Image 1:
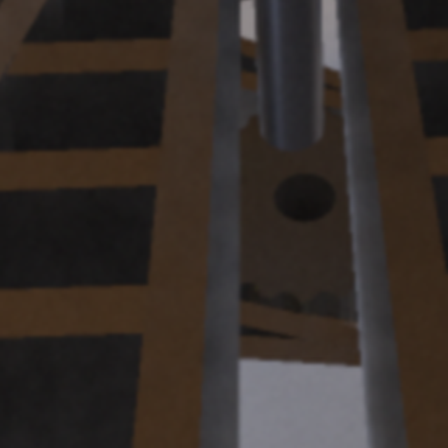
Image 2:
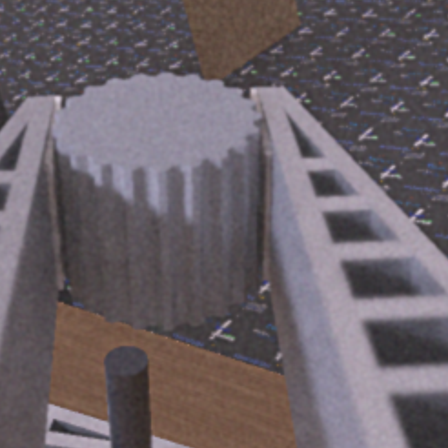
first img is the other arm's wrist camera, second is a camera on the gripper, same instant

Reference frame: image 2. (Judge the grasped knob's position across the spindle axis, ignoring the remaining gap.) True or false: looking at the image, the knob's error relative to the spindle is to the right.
True
